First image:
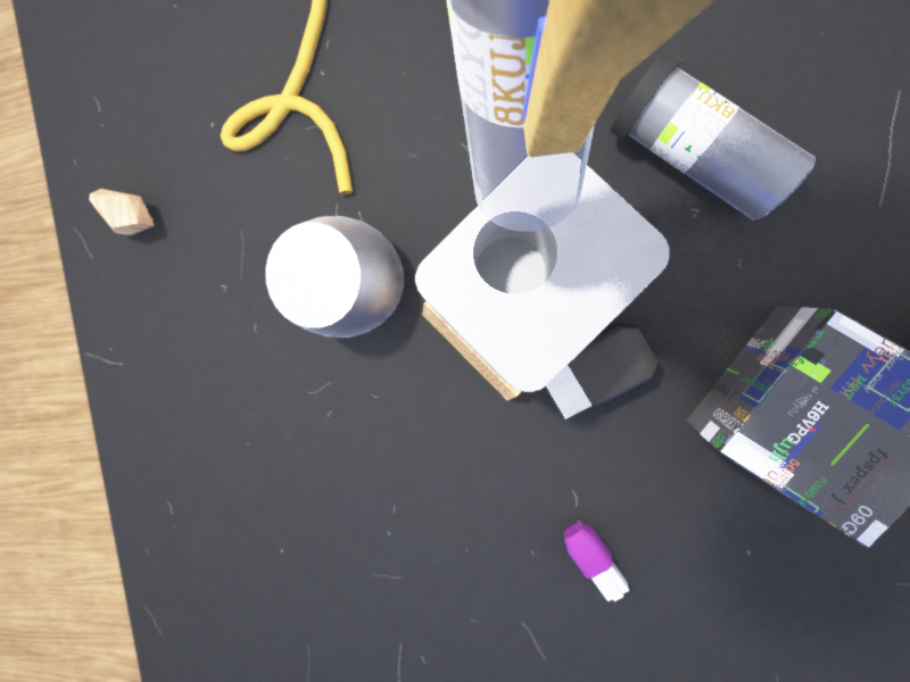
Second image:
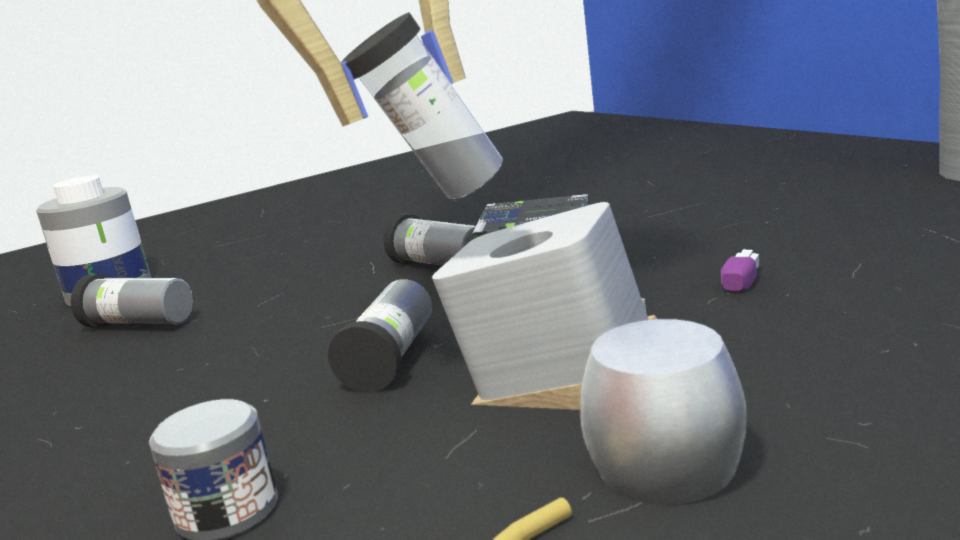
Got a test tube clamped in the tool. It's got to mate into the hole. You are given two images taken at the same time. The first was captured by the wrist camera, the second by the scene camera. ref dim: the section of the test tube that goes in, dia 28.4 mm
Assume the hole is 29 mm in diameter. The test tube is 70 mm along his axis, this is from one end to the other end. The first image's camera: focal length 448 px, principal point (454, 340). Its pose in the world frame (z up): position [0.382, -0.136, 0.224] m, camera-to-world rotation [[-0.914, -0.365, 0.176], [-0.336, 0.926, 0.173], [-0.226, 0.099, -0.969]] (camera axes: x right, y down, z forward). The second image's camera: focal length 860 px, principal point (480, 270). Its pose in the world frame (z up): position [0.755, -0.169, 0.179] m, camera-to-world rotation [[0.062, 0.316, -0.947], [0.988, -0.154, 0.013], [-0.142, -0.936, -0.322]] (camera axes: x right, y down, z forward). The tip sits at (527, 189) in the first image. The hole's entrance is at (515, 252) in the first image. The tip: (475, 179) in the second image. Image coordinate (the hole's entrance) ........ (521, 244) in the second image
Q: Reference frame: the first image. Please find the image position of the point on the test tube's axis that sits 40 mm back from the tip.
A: (530, 47)
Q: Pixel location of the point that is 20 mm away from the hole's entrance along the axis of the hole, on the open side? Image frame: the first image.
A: (519, 235)
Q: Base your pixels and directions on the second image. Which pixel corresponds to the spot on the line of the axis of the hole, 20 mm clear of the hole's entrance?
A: (505, 201)
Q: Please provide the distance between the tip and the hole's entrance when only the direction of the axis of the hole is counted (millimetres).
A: 33.7 mm
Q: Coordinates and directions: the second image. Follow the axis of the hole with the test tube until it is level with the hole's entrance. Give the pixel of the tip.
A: (503, 252)
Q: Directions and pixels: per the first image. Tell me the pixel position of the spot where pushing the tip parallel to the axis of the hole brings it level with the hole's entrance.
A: (518, 228)
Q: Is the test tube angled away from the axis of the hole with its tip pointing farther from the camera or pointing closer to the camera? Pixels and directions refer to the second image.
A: farther
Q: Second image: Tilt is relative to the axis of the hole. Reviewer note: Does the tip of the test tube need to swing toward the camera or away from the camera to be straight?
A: The tip needs to swing 11° toward the camera.
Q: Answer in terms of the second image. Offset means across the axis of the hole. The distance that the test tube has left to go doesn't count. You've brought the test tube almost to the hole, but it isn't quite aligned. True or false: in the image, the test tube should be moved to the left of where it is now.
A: False
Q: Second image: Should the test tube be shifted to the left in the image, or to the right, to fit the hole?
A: It should be shifted to the right.
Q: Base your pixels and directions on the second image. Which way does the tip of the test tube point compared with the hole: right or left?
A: Right
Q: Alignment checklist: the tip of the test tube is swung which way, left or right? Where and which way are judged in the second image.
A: right
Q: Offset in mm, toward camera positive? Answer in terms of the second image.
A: 2.0 mm
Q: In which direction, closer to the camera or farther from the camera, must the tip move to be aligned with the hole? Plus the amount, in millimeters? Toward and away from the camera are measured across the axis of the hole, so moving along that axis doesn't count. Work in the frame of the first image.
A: closer, 8.6 mm
